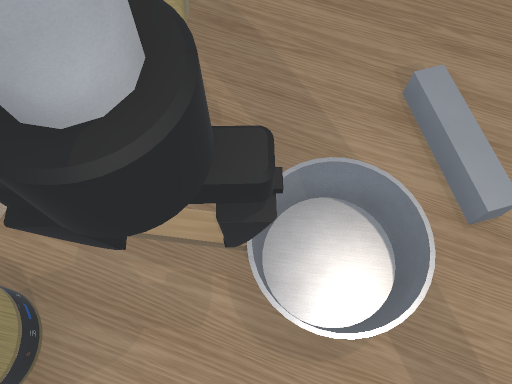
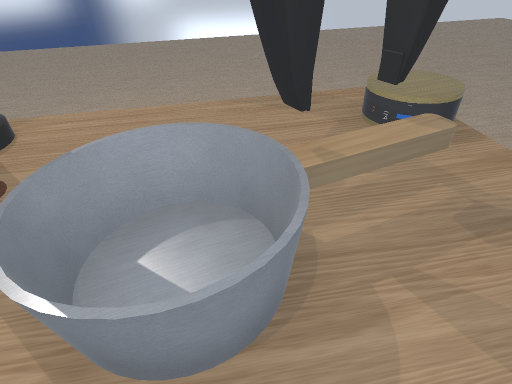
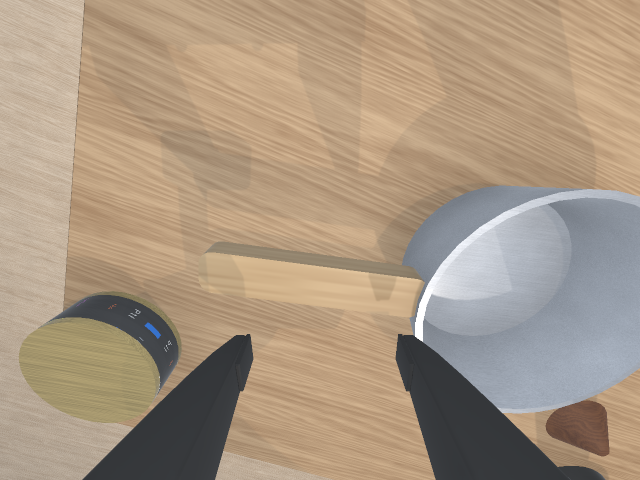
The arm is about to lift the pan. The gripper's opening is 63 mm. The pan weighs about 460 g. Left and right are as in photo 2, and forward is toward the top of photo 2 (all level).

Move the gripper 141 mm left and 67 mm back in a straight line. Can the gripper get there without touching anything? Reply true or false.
true
